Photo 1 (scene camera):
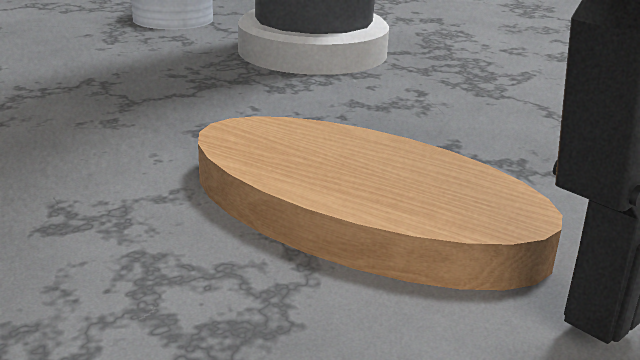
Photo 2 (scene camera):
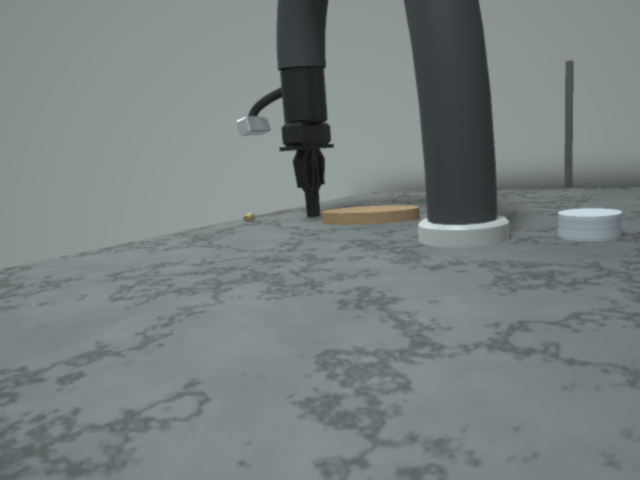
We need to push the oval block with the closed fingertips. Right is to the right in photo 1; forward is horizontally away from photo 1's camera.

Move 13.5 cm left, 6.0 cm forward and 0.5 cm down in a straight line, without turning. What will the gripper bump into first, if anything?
The oval block
